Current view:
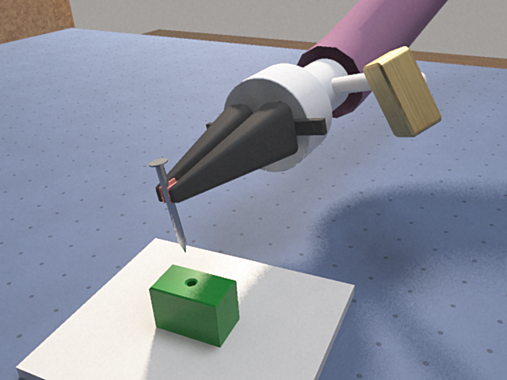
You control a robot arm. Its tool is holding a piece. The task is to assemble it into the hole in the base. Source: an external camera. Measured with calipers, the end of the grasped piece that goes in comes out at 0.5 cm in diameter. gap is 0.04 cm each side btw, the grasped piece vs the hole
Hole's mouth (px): (191, 282)
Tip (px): (185, 252)
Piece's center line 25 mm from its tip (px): (174, 216)
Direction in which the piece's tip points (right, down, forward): [0.21, 0.90, 0.39]
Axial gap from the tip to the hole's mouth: 17.7 mm
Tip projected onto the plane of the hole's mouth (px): (188, 275)
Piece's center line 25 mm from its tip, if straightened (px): (180, 217)
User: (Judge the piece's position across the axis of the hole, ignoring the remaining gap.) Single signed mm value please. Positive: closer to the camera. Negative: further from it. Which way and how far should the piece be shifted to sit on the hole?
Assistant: 7.0
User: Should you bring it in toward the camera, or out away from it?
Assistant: In toward the camera
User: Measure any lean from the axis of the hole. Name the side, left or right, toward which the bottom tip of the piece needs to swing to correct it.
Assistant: left
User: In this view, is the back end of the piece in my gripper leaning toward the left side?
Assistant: Yes
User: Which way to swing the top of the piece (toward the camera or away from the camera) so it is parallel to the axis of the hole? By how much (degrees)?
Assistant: 7° toward
